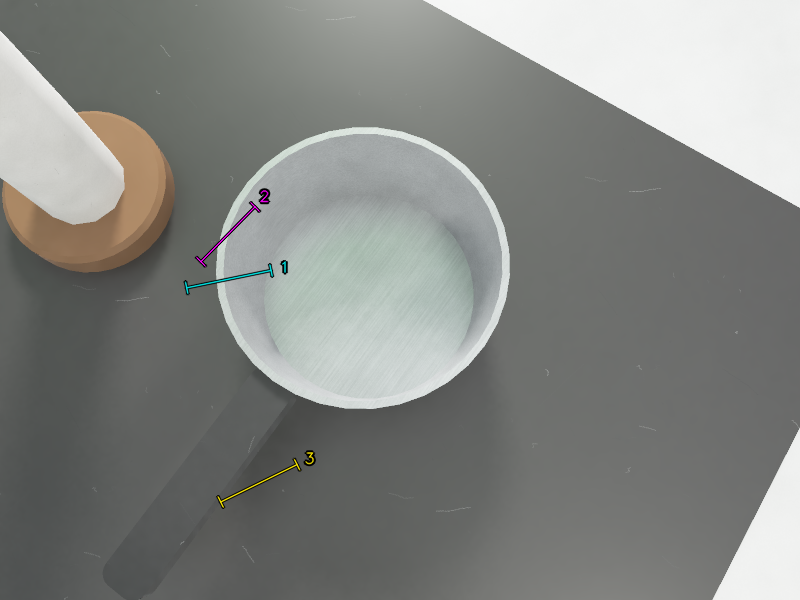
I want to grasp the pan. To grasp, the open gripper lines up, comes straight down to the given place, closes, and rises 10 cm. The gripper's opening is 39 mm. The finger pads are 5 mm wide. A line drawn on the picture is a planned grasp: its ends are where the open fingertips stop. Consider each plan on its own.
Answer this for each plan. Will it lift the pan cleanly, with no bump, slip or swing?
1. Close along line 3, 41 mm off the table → No
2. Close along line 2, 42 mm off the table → No
